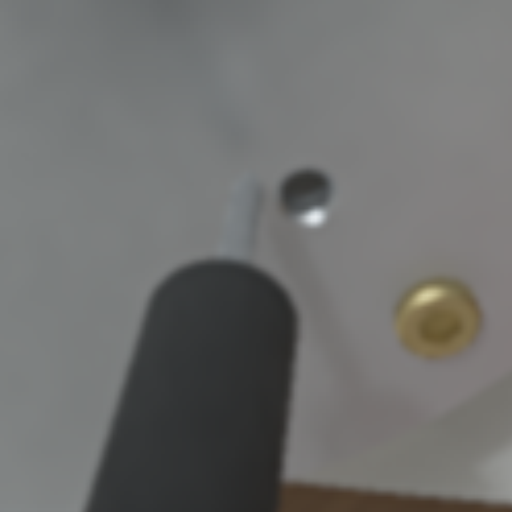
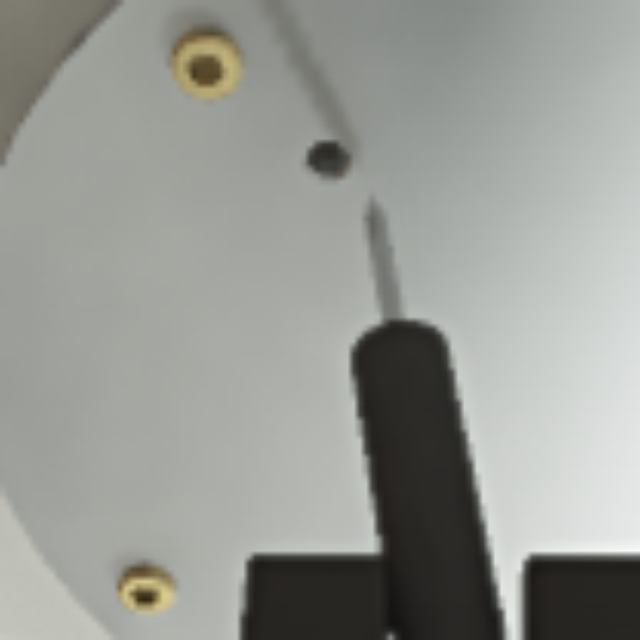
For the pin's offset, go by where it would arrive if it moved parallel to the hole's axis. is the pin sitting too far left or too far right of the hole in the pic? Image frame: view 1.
too far left

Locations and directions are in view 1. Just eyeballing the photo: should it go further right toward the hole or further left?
It should go further right.

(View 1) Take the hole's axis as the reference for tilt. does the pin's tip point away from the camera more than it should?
yes

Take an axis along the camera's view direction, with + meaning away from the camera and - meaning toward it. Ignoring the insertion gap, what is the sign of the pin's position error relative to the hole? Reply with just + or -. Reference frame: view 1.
-

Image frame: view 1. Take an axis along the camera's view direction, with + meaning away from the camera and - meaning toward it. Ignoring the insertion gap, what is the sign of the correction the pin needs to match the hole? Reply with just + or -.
+

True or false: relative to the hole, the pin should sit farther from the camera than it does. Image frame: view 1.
True

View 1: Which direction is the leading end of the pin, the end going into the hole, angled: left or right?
right

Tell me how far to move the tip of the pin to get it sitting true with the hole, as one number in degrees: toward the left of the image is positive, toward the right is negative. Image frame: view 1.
7°
